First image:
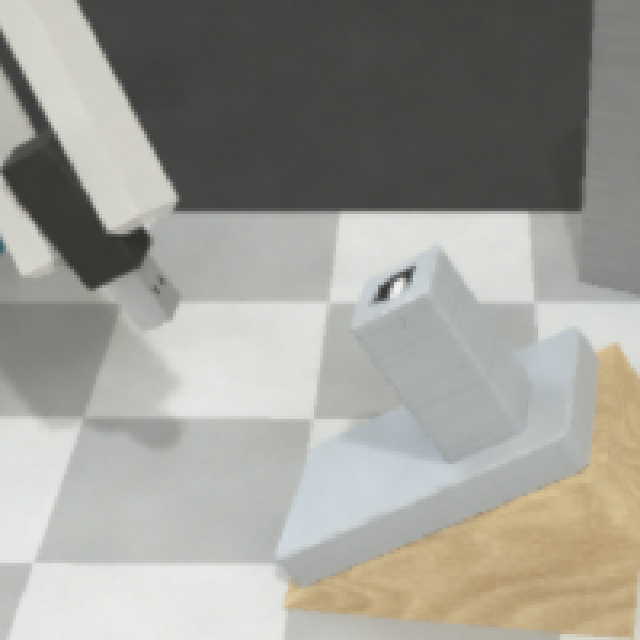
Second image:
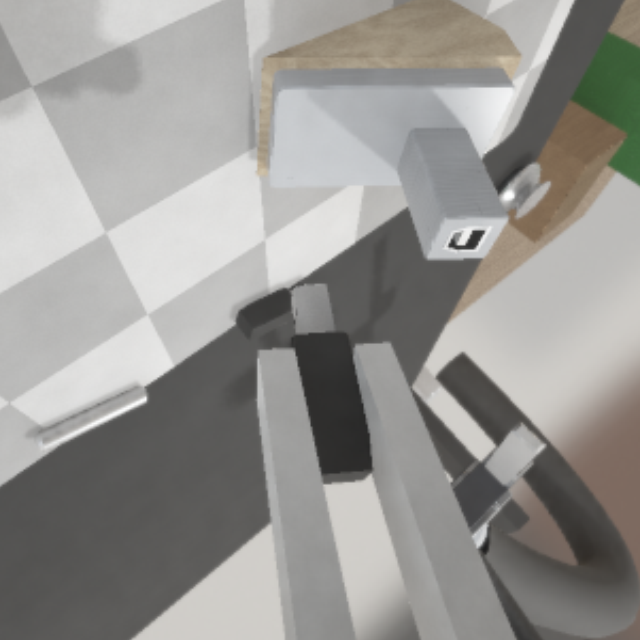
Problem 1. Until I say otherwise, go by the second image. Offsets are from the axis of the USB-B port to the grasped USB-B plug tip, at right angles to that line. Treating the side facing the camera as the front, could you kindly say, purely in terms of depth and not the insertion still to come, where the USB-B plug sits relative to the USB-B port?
In front of it

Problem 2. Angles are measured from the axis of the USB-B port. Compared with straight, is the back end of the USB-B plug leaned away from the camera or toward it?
Away from the camera

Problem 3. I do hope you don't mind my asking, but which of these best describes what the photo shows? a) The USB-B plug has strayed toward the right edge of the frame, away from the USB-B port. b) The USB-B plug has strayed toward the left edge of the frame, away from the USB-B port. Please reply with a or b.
b

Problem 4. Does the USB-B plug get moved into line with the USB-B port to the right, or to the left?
right
